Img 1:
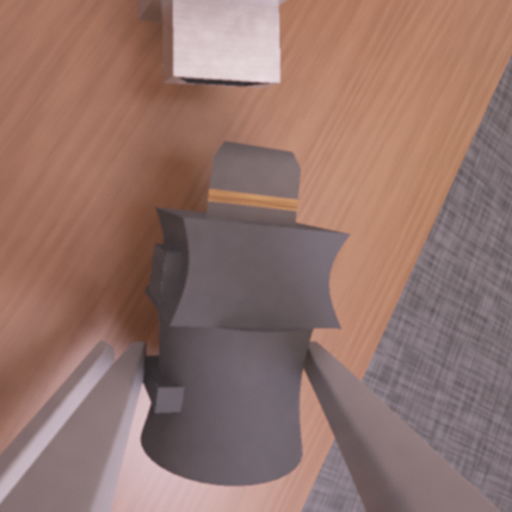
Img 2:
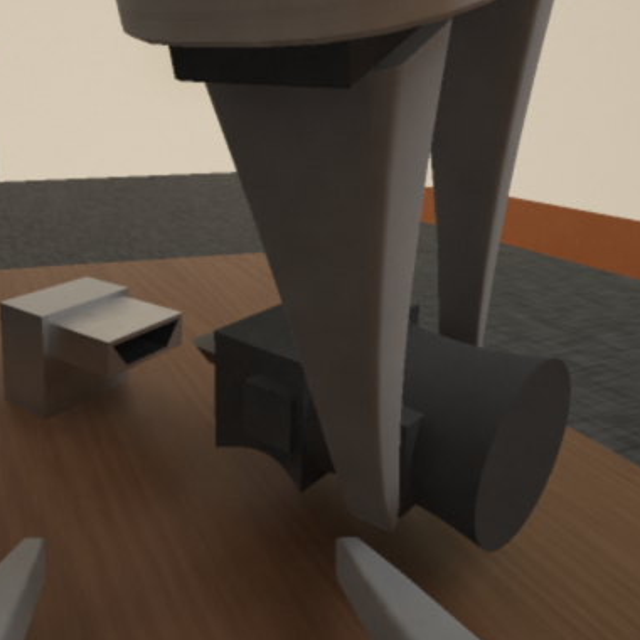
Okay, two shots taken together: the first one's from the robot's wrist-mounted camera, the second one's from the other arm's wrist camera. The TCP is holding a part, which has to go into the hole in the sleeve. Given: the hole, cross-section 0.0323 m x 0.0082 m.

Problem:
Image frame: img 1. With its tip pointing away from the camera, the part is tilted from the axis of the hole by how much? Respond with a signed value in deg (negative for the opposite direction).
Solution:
4
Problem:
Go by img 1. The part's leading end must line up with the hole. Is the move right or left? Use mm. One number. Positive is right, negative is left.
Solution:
-10
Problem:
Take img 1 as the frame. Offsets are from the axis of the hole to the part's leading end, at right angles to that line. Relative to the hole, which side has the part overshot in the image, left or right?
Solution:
Right
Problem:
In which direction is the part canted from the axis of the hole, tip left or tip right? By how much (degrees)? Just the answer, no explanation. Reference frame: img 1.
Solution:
7 degrees right
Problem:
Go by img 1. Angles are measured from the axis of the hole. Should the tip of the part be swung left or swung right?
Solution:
It should be swung left.
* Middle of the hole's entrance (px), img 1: (221, 82)
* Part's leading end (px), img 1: (255, 146)
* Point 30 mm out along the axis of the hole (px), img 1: (223, 176)
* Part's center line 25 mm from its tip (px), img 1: (246, 226)
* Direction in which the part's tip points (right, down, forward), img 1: [0.12, -0.99, 0.08]
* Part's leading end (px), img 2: (218, 337)
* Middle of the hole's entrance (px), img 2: (147, 343)
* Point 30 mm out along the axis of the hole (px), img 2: (226, 369)
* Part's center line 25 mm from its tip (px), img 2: (283, 361)
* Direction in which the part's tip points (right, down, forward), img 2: [-0.67, -0.18, 0.72]
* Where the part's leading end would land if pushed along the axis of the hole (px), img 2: (166, 321)
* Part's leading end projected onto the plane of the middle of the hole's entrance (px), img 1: (254, 81)
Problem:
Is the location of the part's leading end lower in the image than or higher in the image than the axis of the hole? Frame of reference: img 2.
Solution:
Higher
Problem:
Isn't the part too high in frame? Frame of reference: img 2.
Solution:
Yes
